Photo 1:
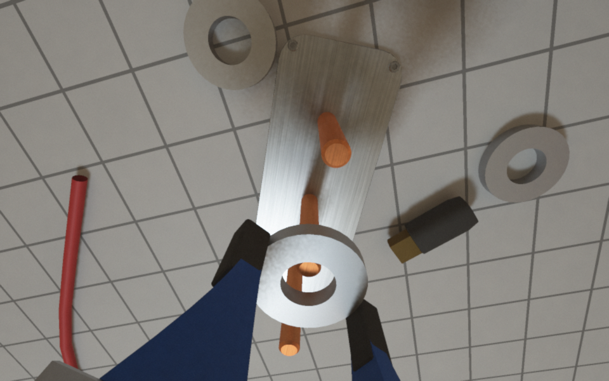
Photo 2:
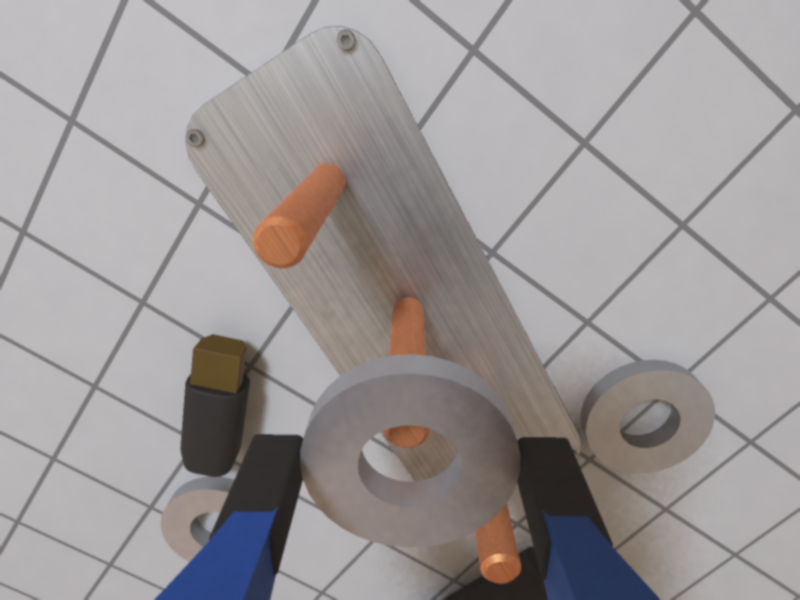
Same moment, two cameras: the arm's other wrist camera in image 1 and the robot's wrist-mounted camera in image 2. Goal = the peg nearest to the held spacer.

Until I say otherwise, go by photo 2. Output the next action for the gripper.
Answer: It's lined up and straight, so push it straight on.
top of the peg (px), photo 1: [308, 269]
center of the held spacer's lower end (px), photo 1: [308, 271]
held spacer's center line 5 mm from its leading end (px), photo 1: [308, 281]
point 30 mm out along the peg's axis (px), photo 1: [308, 345]
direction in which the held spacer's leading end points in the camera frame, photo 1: [0.02, -0.40, 0.92]
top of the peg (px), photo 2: [406, 432]
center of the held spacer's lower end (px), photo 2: [409, 443]
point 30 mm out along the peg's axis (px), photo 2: [404, 571]
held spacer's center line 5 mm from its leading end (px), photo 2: [409, 462]
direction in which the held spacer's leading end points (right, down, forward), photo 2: [0.02, -0.40, 0.92]
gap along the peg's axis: 2.4 mm
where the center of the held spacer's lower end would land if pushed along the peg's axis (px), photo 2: [409, 435]
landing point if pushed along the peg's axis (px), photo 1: [308, 267]
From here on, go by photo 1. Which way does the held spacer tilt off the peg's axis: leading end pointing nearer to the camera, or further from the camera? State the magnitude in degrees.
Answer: 0°
